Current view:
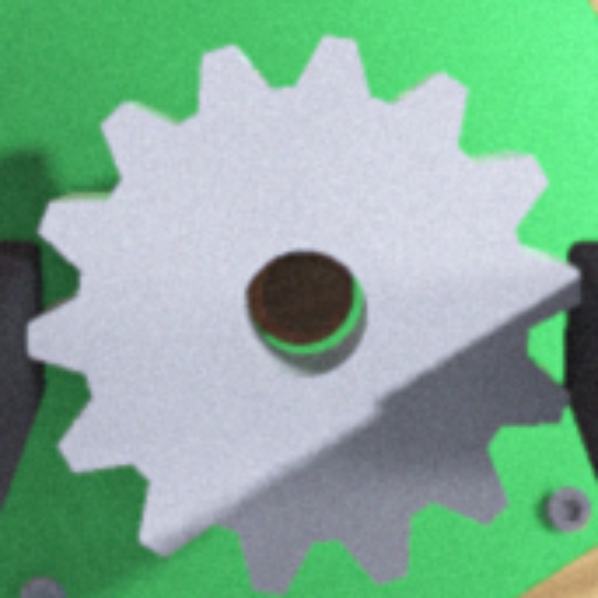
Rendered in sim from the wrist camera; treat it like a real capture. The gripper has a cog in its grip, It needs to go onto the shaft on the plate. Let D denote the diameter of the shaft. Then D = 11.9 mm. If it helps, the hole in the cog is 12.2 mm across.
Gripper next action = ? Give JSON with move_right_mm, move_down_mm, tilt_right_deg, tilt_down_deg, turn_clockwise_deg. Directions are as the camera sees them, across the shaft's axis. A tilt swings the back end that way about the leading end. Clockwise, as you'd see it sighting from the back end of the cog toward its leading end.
{"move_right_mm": 0.1, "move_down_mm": 0.1, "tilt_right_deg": 3, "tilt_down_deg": -3, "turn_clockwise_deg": 0}

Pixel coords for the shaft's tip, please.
[302, 291]

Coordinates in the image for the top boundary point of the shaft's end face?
[302, 251]

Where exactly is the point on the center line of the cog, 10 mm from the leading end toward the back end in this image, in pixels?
[304, 307]

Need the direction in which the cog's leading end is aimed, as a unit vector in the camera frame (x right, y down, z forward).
[0.00, 0.04, 1.00]

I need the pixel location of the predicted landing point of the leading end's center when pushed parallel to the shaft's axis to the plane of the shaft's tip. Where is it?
[301, 291]
